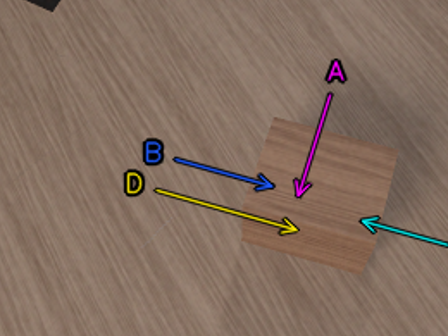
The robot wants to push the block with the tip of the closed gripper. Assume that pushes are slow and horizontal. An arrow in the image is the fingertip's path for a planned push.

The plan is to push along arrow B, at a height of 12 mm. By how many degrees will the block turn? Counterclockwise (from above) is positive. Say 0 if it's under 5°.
0
